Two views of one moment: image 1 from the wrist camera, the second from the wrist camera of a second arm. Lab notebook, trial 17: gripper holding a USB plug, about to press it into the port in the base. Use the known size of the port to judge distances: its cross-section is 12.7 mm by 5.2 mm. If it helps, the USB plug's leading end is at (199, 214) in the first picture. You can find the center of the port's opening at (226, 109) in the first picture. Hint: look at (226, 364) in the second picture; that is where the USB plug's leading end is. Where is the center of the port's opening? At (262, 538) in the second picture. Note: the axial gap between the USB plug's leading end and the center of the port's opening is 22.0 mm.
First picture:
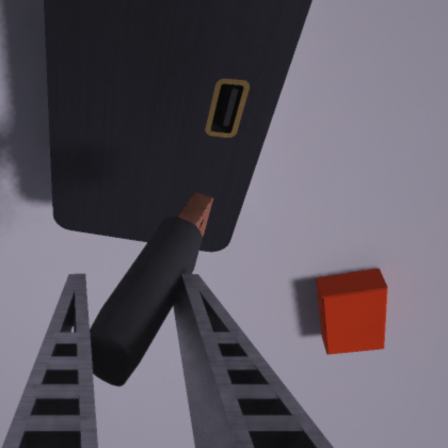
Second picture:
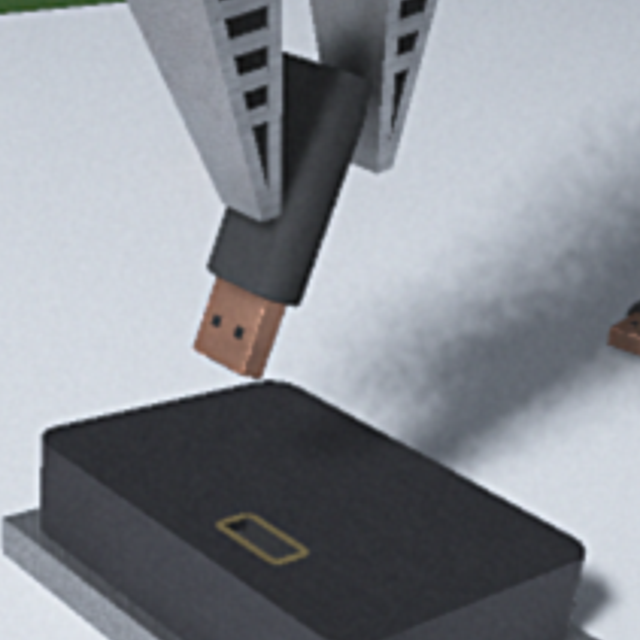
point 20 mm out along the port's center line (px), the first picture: (225, 157)
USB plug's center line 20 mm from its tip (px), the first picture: (163, 269)
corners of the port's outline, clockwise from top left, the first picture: (221, 83), (244, 85), (231, 133), (209, 131)
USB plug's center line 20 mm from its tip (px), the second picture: (269, 237)
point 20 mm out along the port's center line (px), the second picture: (274, 416)
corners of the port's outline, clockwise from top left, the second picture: (222, 524), (248, 516), (302, 551), (275, 560)
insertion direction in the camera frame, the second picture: [-0.12, 0.87, 0.47]
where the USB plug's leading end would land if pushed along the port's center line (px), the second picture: (215, 495)
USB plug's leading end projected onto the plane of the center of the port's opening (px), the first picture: (203, 159)
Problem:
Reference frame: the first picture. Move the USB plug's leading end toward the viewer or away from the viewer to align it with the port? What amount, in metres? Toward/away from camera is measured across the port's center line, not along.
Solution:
0.0141 m toward
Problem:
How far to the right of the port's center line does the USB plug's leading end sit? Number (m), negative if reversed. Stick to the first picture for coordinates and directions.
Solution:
-0.0049
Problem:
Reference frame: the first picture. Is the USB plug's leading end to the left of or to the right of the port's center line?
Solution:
left
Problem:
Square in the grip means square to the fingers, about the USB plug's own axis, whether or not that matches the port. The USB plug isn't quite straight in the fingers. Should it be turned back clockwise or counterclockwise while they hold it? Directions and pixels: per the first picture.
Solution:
It should be turned back clockwise, 2 degrees.
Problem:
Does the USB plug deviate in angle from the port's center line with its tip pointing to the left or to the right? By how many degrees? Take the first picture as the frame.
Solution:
18° right
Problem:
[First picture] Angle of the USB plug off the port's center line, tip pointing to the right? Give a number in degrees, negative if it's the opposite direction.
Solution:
+18
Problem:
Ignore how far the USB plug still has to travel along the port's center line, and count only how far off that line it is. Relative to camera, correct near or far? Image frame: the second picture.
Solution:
Near
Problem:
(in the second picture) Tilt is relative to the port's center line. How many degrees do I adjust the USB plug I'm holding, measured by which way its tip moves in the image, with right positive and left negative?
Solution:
13°
